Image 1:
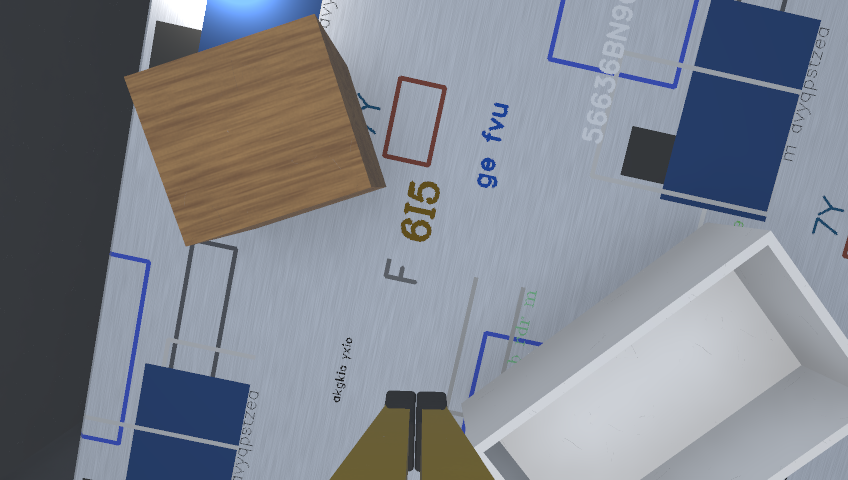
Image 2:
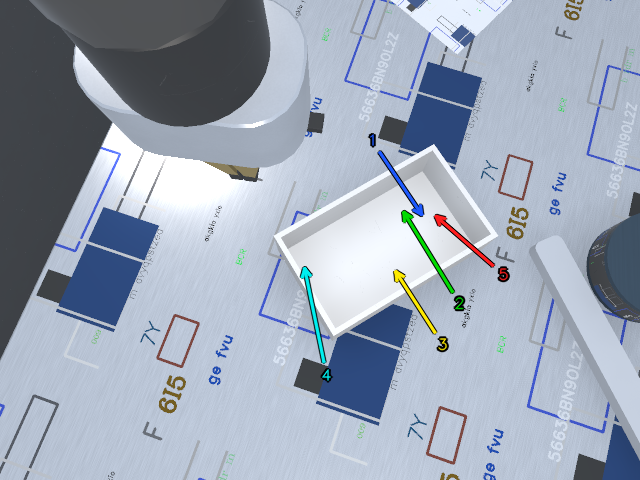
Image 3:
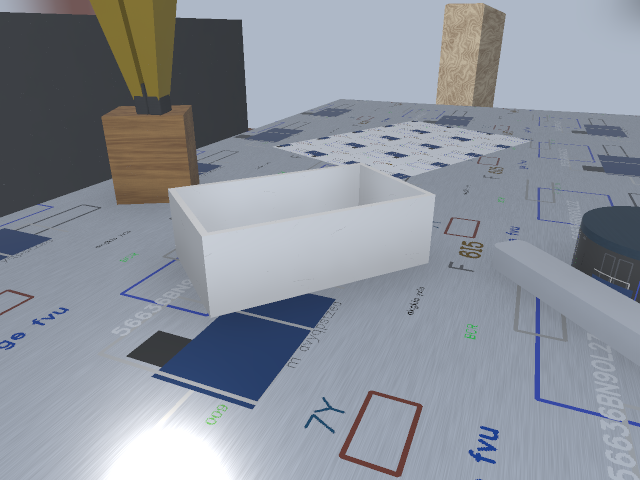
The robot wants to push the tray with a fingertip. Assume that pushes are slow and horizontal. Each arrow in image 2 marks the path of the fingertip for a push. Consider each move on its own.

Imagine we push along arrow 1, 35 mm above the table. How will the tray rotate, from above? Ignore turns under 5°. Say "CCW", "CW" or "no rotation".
CW

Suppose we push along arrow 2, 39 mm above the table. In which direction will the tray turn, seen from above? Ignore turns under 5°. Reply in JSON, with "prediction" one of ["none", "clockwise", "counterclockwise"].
{"prediction": "counterclockwise"}

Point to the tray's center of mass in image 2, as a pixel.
[381, 245]

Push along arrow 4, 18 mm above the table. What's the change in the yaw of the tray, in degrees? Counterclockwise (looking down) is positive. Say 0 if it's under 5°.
-26
